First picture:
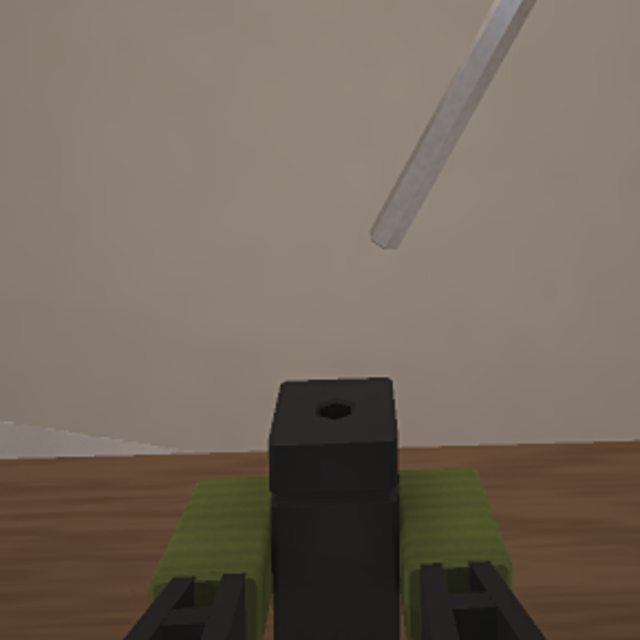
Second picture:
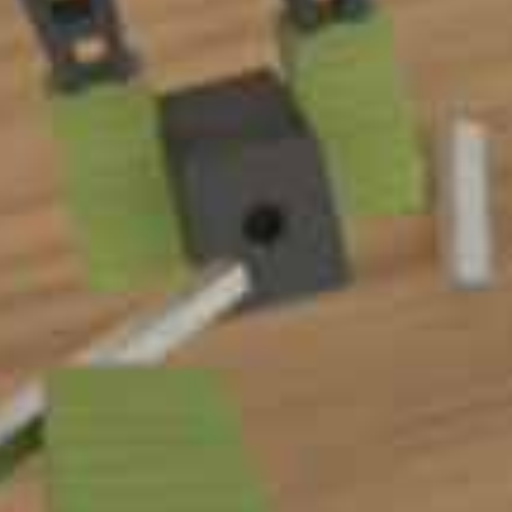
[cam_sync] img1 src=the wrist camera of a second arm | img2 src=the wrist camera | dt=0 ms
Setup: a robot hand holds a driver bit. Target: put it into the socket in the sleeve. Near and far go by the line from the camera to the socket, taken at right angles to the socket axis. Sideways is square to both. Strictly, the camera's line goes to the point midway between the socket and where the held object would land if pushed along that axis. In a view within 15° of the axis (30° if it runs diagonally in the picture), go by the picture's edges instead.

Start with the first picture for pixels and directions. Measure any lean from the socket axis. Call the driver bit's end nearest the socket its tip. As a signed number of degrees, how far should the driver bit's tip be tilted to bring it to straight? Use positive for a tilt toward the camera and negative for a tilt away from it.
+13.7°

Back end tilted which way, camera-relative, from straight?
Toward the camera.

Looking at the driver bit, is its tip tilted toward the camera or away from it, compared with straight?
away

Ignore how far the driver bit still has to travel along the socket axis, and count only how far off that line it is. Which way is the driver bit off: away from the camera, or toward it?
toward

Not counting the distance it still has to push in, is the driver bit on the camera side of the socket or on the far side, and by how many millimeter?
On the camera side, 4.9 mm.

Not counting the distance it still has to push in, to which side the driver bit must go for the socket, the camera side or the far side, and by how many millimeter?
To the far side, 4.9 mm.

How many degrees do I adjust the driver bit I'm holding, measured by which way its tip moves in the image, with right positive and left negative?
26.5°

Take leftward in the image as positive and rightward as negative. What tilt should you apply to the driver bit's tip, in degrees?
-26.5°

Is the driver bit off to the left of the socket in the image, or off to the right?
It's off to the right.

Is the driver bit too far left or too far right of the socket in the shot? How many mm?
Right, 5.3 mm
